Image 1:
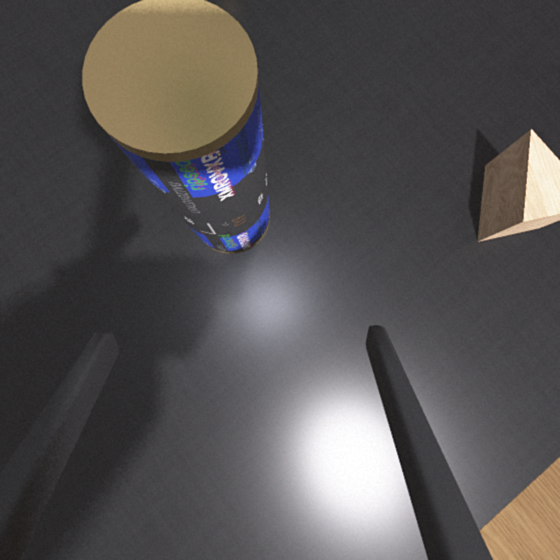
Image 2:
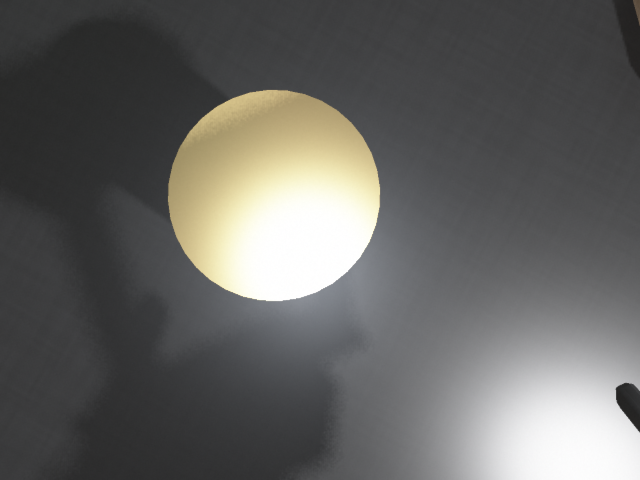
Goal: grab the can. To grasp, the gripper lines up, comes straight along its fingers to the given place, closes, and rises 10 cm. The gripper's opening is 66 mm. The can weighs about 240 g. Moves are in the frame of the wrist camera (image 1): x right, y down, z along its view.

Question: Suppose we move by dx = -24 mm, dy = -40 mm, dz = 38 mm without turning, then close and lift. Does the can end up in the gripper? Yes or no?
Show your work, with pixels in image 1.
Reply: Open fingertips: (101, 214) and (278, 211)
Their height above the table: 105 mm
Way in: clear.
Between the pads: nothing. They close 7 mm short of it.
Answer: No

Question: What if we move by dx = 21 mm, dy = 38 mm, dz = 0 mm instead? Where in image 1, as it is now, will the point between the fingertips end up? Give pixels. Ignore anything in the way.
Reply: (322, 481)

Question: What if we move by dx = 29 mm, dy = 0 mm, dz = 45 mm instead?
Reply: (327, 318)

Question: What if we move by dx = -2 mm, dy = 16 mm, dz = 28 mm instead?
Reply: (244, 370)

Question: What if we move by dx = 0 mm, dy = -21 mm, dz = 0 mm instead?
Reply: (241, 258)
